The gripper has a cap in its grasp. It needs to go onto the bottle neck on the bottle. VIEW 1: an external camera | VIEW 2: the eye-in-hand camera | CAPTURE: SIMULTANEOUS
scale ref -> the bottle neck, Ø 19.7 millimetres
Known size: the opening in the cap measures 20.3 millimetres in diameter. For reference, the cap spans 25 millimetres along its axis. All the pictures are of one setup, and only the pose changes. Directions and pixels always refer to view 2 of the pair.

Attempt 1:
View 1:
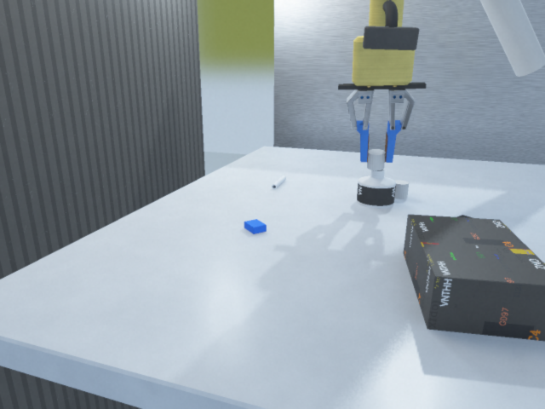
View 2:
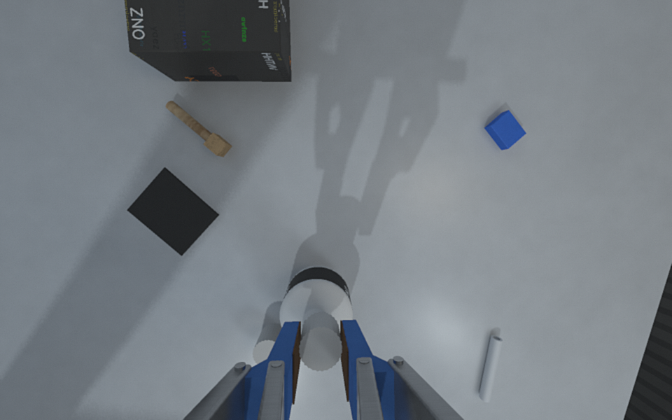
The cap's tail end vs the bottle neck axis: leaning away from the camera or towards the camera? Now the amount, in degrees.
Towards, 9.4°

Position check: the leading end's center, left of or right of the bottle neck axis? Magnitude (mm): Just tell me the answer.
Right, 3.9 mm

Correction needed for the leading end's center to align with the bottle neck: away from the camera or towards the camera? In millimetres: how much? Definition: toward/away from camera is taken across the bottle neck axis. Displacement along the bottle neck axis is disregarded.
Away, 1.7 mm
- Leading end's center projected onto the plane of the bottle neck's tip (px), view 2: (320, 327)
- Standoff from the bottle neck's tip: 3.6 mm

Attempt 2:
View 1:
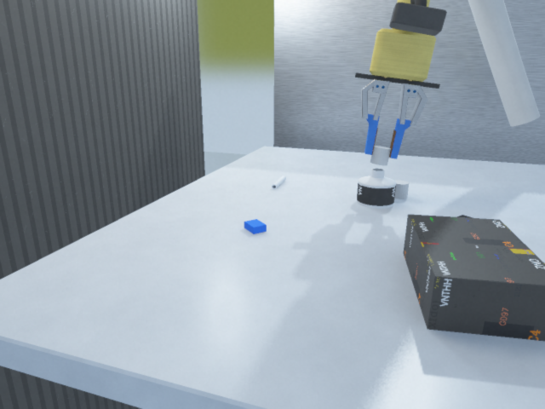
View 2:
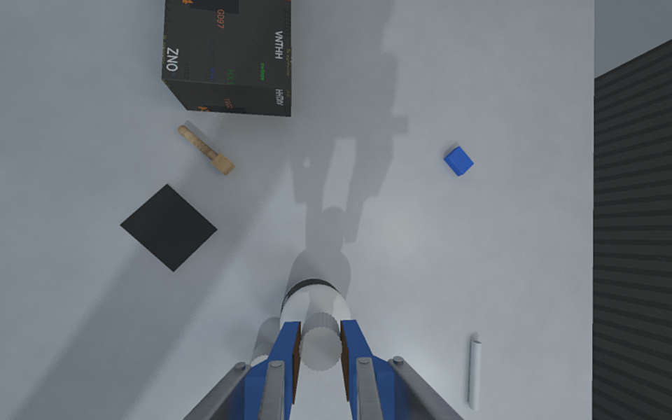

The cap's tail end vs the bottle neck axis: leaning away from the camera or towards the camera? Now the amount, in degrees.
Away, 0.6°

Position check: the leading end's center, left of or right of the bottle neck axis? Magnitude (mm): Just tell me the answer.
Right, 1.0 mm

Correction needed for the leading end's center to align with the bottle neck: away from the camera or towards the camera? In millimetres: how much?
Away, 2.8 mm
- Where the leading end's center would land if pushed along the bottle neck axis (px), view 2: (319, 325)
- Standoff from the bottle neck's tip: 9.9 mm

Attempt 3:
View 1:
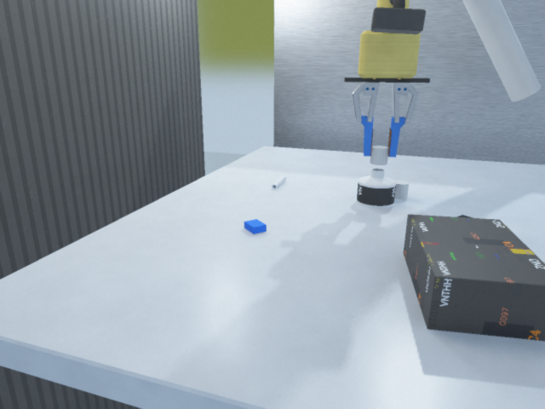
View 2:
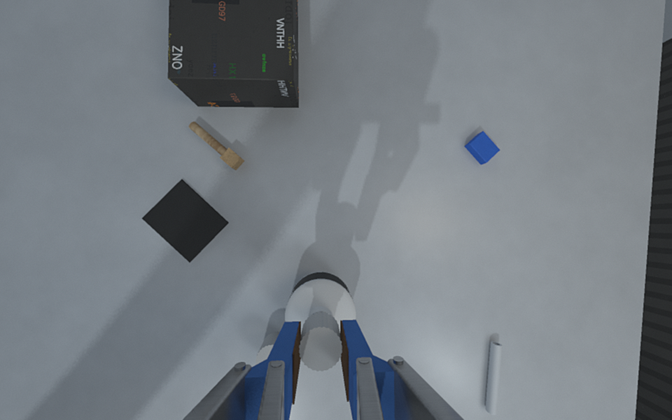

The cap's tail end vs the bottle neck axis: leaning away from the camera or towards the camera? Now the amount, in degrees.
0.0°

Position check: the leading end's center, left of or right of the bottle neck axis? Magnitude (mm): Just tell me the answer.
0.0 mm

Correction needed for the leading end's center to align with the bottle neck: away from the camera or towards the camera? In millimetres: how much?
0.0 mm
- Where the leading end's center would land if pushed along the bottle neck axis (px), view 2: (320, 325)
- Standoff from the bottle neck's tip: 9.5 mm

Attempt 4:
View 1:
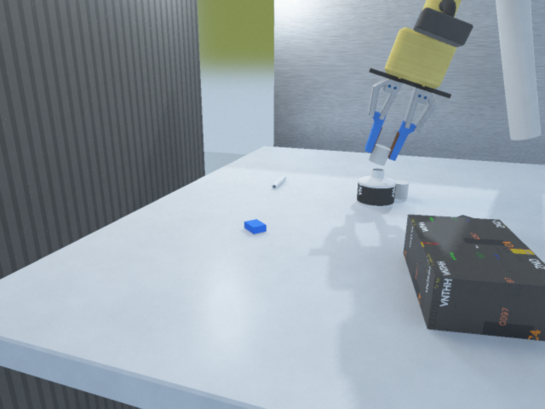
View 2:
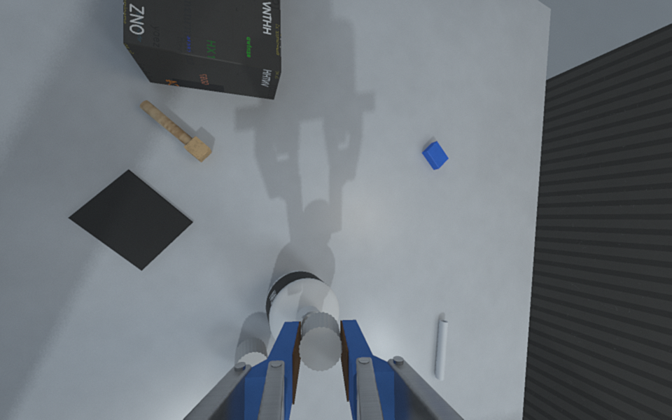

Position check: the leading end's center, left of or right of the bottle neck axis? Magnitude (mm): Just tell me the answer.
Right, 3.1 mm
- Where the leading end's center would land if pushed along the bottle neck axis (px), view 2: (316, 324)
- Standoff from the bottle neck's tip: 11.2 mm
